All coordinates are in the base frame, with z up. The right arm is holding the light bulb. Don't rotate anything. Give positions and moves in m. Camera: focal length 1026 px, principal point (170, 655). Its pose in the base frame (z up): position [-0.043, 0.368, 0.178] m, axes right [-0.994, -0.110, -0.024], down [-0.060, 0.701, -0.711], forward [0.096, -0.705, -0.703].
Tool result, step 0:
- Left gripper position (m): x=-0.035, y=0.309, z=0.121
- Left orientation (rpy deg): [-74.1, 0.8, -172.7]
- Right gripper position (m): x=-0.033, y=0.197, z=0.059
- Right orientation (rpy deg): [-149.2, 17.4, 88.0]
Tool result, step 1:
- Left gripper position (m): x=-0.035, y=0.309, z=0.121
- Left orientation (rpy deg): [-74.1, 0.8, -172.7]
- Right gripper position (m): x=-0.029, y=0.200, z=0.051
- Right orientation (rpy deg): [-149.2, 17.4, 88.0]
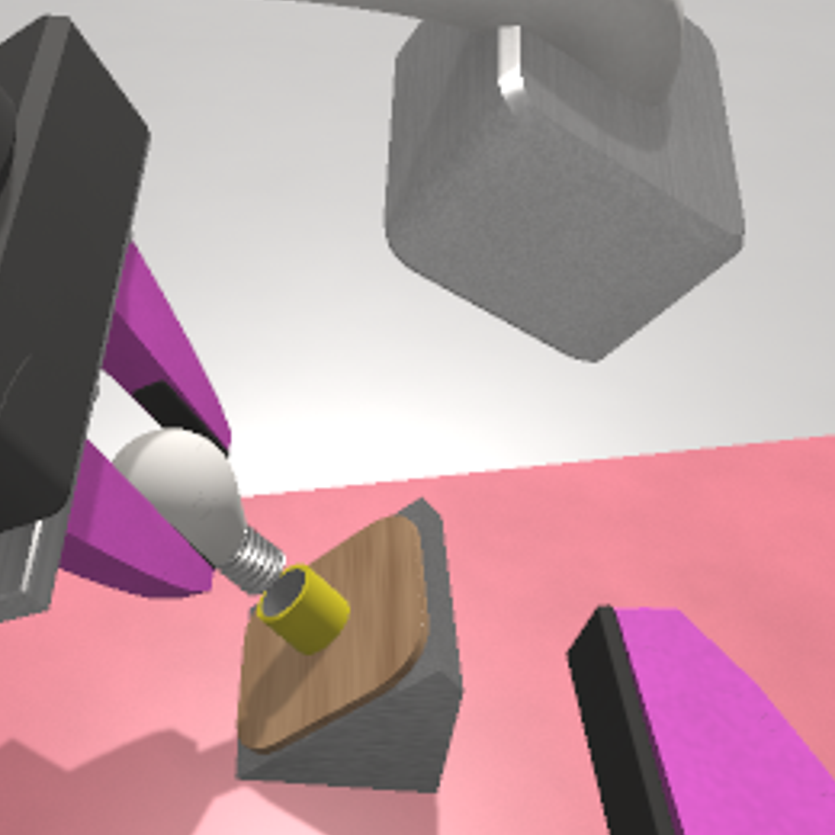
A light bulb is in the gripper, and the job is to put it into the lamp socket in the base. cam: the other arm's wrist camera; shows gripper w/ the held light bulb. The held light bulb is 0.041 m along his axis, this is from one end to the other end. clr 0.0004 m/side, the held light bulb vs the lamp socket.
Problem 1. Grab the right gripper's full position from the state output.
x=-0.029, y=0.200, z=0.051
